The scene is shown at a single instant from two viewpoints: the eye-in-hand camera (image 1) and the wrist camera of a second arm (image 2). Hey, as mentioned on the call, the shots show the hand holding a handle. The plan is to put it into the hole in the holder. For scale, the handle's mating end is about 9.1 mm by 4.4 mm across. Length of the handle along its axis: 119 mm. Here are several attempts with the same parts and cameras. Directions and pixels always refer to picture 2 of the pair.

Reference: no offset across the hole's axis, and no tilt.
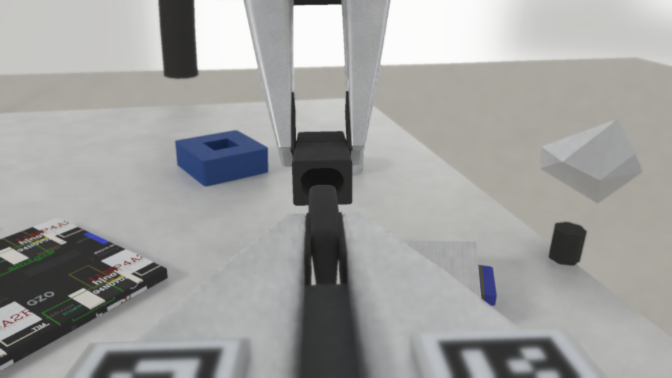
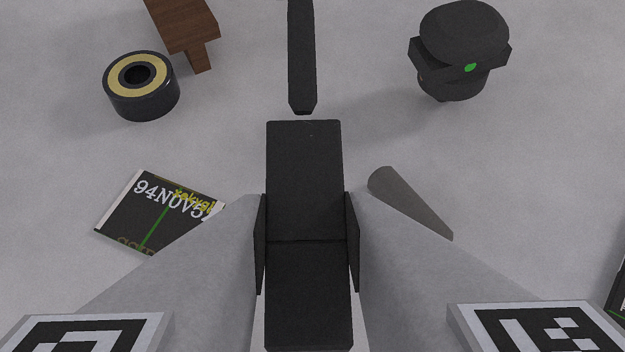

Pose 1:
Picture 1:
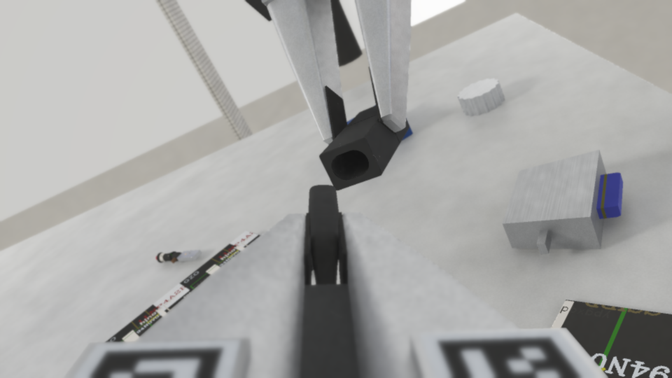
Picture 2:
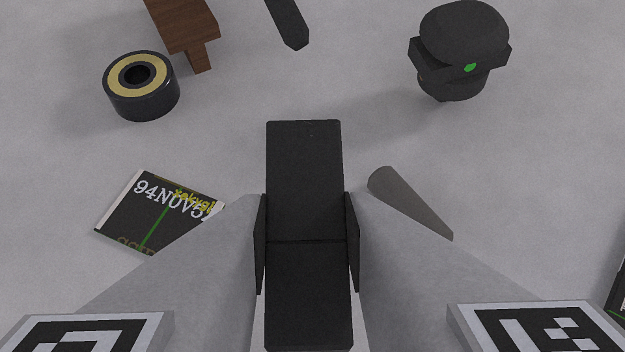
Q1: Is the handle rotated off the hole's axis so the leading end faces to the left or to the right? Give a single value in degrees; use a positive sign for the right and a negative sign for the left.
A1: 21
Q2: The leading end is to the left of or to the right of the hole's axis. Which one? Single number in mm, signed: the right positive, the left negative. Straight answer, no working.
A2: 0
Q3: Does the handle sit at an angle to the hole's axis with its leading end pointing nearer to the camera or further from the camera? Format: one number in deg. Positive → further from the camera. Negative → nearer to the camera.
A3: 0
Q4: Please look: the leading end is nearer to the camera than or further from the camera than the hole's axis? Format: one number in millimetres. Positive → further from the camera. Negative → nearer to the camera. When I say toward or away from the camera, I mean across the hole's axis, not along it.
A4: -3
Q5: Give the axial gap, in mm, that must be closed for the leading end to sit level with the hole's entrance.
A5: 30 mm

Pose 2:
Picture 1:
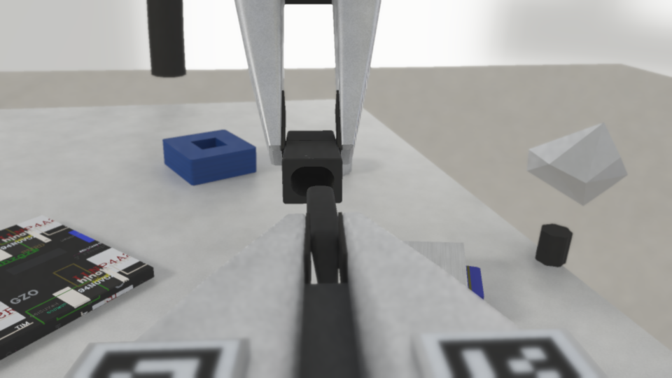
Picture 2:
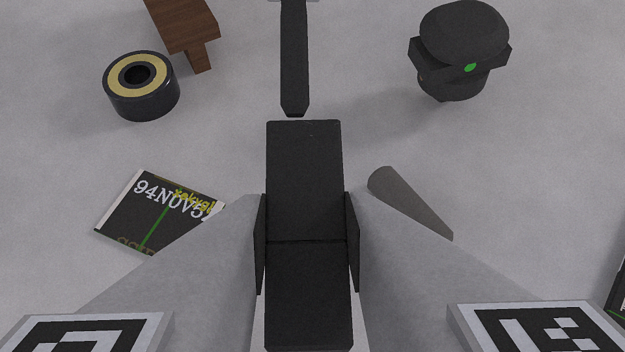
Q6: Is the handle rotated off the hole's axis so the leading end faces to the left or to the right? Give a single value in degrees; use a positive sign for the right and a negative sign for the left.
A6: 0
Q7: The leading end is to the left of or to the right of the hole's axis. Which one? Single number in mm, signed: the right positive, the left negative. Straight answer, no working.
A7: -2
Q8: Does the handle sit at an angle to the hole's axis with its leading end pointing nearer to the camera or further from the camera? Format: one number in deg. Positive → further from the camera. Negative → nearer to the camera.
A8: 0
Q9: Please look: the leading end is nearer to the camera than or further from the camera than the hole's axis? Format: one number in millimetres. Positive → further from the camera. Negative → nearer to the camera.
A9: 1
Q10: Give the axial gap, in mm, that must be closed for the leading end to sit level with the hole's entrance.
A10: 7 mm

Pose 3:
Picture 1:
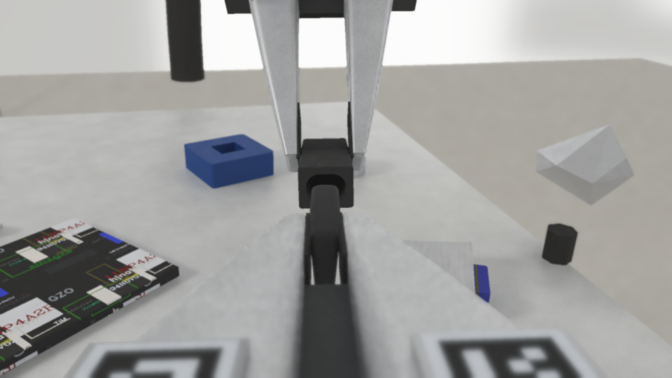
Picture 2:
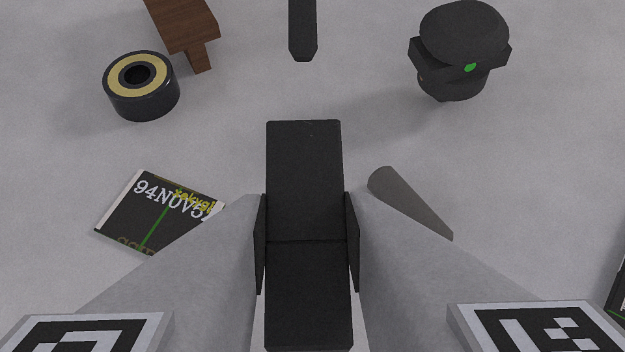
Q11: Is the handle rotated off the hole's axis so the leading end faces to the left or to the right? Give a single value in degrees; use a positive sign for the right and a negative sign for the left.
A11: 0
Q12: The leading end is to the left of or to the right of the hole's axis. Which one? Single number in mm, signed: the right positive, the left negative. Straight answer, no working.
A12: 0
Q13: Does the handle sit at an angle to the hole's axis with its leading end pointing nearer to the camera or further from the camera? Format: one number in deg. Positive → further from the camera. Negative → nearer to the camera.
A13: 0
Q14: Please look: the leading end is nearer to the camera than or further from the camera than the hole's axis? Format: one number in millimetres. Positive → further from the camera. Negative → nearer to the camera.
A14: -6
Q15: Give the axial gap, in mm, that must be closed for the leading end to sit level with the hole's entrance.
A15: 23 mm

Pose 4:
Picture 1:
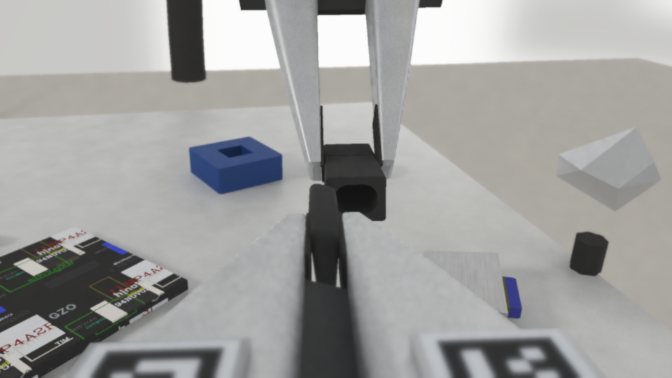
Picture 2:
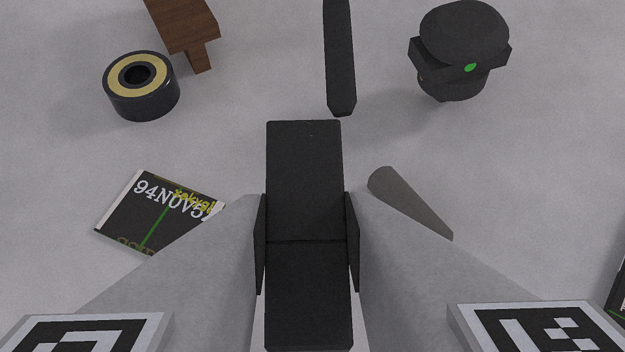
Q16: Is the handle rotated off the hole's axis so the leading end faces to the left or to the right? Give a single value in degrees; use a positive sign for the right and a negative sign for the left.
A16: 0
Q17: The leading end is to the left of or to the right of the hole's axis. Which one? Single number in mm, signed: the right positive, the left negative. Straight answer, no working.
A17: 12
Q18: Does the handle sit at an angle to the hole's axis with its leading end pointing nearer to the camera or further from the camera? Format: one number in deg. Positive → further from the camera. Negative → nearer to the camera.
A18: 0
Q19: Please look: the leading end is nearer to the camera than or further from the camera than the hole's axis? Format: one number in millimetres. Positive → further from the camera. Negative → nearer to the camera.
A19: -5
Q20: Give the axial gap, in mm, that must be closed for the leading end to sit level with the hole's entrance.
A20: 3 mm
